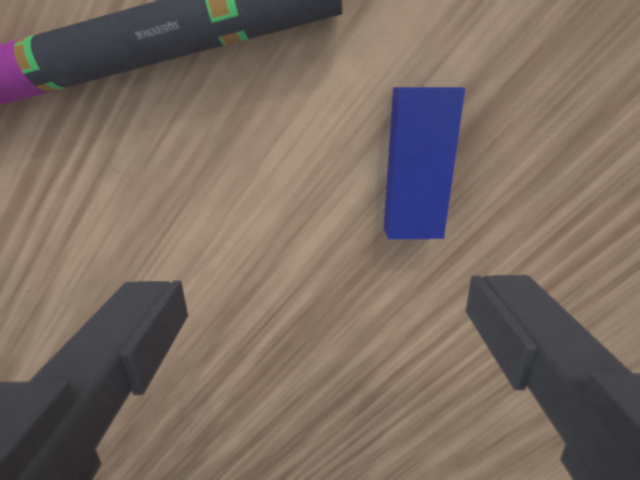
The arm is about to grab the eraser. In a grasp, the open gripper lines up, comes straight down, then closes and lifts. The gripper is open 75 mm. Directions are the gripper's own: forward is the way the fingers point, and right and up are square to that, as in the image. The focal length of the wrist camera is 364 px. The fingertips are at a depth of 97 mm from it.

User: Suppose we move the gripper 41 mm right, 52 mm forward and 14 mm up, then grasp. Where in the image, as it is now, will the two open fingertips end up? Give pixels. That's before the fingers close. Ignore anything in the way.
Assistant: (332, 190) and (531, 186)

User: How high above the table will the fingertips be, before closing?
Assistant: 5 mm

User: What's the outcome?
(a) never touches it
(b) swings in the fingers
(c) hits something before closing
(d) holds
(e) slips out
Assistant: d

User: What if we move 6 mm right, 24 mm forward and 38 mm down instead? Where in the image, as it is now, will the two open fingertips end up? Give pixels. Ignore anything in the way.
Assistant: (242, 350) and (446, 347)

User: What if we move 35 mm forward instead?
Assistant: (219, 243) and (431, 240)

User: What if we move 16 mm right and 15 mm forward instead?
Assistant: (254, 269) and (502, 265)

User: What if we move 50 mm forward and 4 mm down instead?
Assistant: (230, 237) and (419, 233)

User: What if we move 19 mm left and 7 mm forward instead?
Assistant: (127, 285) and (389, 280)

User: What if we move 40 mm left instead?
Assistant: (36, 300) and (315, 295)

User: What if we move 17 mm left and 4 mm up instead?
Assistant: (118, 285) and (404, 280)

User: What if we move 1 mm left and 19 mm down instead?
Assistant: (194, 354) and (455, 350)
